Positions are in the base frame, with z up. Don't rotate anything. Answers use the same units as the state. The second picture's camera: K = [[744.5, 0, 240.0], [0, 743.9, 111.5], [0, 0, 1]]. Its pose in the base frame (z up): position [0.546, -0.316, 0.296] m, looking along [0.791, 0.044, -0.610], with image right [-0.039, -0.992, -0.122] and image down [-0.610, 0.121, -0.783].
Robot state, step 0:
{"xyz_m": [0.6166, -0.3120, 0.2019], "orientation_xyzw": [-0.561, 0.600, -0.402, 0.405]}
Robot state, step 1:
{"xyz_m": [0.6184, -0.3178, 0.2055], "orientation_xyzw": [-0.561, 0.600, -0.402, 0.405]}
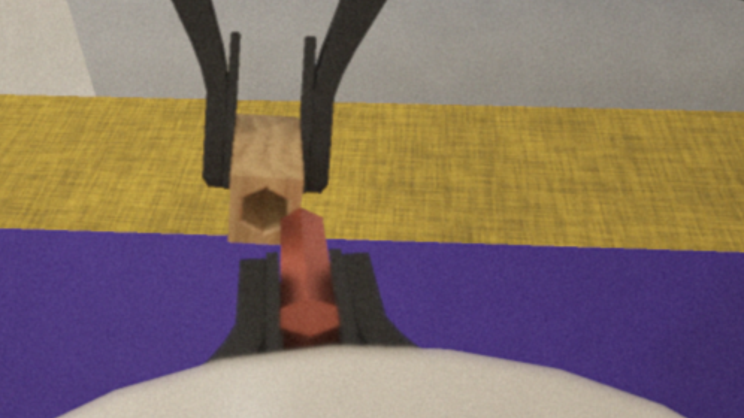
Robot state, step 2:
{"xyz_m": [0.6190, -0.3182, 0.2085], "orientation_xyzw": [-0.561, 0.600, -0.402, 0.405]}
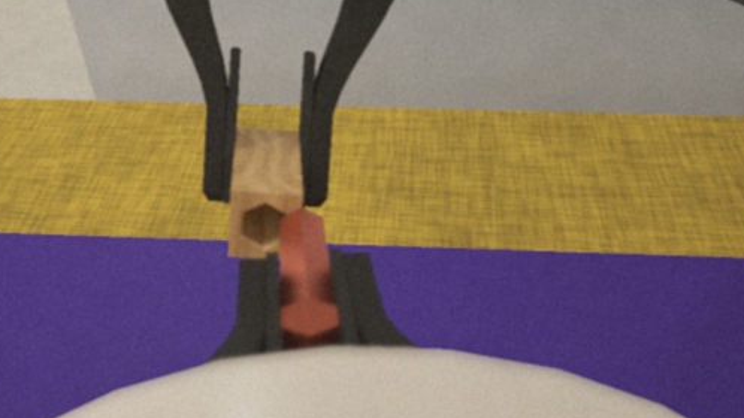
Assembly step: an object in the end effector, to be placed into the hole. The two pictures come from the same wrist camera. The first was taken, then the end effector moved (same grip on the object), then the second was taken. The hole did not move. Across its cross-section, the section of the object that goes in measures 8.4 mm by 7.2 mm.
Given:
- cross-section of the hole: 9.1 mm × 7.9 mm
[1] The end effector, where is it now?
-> [0.6190, -0.3182, 0.2085]
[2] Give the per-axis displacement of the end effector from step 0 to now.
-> [0.0024, -0.0062, 0.0066]
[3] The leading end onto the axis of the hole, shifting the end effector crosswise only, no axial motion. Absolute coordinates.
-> [0.6194, -0.3118, 0.2089]
